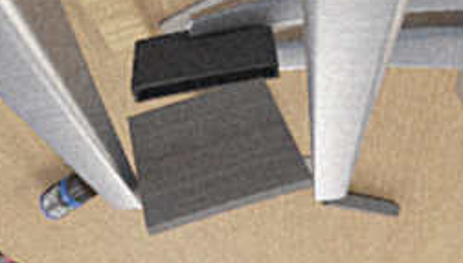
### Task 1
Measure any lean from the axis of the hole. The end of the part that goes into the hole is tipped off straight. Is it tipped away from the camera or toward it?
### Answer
away

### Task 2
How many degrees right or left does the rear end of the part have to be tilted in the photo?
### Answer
8.9° left.

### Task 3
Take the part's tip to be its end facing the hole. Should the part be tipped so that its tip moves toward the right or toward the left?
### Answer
Its tip should move toward the right.

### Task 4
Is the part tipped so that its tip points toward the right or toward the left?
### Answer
Its tip points toward the left.

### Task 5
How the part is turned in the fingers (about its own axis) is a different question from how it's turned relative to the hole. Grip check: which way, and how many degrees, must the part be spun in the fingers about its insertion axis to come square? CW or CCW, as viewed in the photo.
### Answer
CW 1.8°

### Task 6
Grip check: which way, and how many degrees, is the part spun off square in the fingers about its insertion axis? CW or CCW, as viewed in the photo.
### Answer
CCW 1.8°

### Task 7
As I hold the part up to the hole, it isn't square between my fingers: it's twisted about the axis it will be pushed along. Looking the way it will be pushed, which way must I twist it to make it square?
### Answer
Clockwise

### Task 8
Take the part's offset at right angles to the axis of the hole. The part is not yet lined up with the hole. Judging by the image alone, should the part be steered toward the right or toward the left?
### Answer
Toward the right
